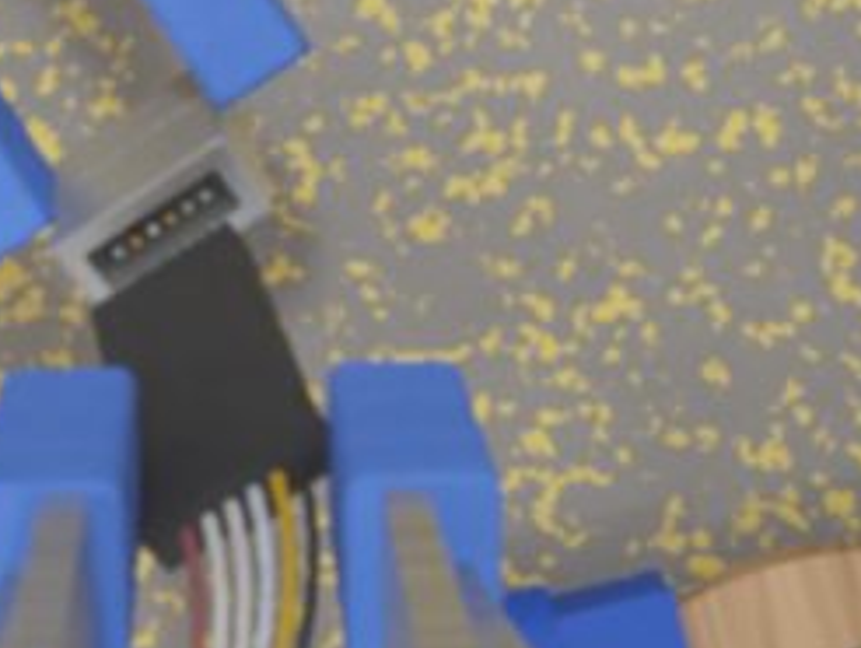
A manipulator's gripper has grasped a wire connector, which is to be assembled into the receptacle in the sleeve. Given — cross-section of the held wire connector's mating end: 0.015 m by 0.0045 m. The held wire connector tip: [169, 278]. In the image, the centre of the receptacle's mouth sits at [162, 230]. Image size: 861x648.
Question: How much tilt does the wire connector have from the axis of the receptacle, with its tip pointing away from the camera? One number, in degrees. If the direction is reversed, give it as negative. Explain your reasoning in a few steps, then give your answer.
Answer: If it were straight, the wire connector would be seen about 25° from end-on
It's seen about 35° from end-on
Its back end leans 35 - 25 = 10° away from the camera, so its tip points toward the camera
=> -10

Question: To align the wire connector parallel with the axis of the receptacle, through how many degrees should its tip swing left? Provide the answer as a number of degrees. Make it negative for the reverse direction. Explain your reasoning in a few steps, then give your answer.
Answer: Tip at [169, 278]
20 mm back along its center line: [215, 417]
If it were straight, that would be at [182, 388]
The difference has a component of 29.9 px right
At about 12.73 px/mm, that's 29.9 / 12.73 = 2.3 mm
Its back end leans asin(2.3 / 20) = 7° that way, so its tip points left
=> -7

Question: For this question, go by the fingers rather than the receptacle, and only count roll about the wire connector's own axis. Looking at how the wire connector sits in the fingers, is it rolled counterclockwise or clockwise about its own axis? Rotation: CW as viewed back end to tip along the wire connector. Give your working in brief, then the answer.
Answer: Across its tip, its midline runs from [100, 323] to [240, 233]
Square in the fingers, that would run from [85, 290] to [252, 267]
So it's rolled about 30° counterclockwise
=> Counterclockwise

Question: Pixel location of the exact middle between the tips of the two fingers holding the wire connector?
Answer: [232, 456]

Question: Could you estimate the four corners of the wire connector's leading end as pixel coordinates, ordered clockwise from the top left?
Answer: [86, 307], [227, 216], [252, 250], [113, 339]

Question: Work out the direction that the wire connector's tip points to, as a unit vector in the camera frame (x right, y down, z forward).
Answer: [-0.20, -0.49, 0.85]

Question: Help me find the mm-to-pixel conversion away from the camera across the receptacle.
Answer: 9.7

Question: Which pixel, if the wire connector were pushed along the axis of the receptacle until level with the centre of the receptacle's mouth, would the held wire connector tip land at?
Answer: [164, 231]

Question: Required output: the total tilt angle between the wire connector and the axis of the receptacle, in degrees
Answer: 11 deg
